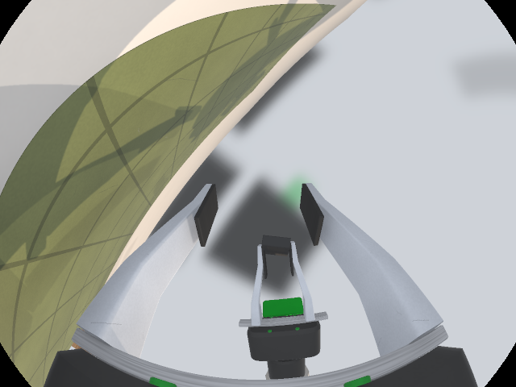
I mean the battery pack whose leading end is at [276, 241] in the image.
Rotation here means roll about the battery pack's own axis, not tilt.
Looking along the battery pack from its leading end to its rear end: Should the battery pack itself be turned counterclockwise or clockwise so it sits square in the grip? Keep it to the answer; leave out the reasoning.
counterclockwise

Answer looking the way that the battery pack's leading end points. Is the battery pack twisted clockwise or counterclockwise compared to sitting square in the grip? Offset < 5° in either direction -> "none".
counterclockwise
